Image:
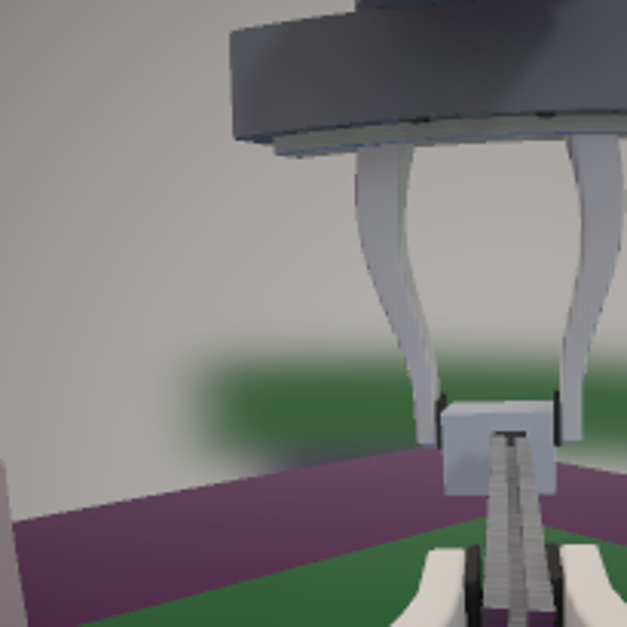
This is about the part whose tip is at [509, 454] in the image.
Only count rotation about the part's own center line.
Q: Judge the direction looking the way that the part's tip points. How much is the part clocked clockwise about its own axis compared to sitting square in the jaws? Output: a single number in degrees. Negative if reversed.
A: +6.3
